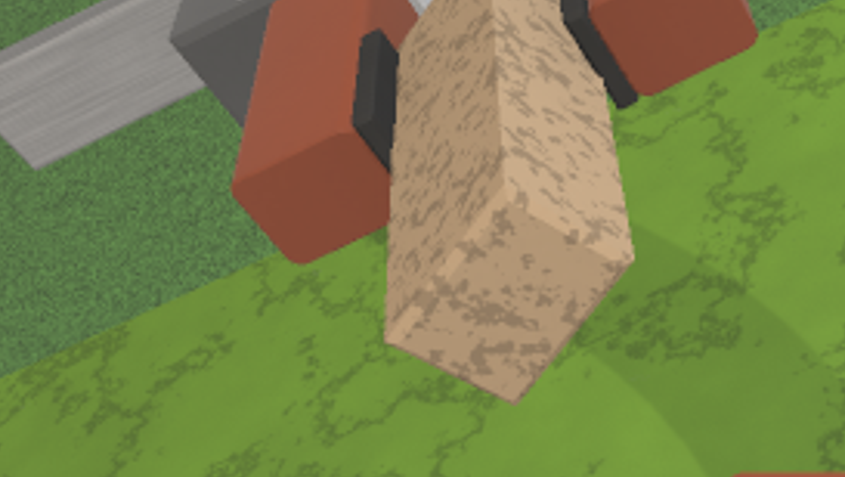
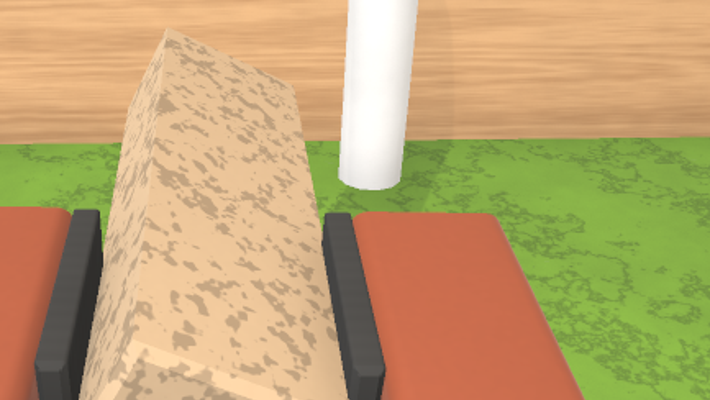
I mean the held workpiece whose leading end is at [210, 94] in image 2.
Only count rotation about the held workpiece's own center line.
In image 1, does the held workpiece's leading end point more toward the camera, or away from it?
Toward
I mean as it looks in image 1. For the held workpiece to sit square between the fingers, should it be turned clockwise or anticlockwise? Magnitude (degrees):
26° clockwise
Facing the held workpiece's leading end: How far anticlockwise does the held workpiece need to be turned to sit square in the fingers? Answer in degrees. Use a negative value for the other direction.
-26
